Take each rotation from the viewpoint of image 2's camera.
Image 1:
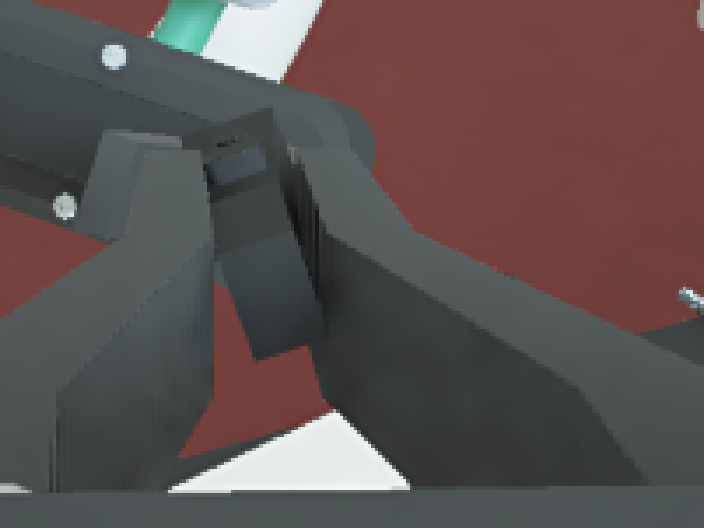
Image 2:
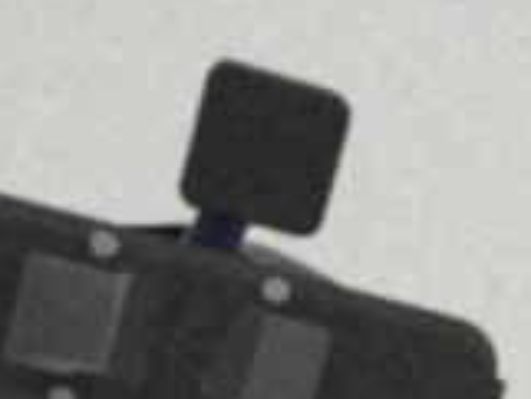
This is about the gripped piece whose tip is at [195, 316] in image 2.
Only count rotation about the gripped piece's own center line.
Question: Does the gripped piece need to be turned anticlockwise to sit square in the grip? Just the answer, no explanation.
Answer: yes

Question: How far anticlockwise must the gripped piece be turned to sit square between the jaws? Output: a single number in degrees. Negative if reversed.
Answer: +19
